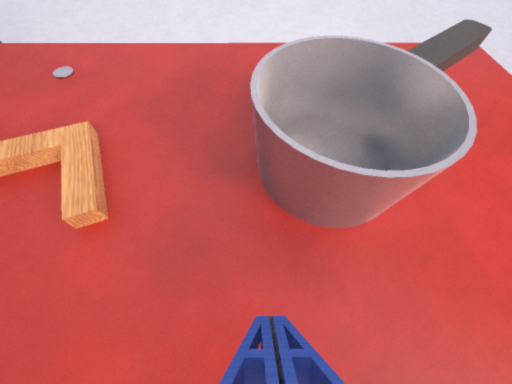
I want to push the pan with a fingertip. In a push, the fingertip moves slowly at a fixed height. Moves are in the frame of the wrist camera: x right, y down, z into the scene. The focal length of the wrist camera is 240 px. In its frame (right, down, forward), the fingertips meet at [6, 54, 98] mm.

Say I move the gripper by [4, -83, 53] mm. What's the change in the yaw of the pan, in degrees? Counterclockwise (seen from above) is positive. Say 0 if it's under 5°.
-16
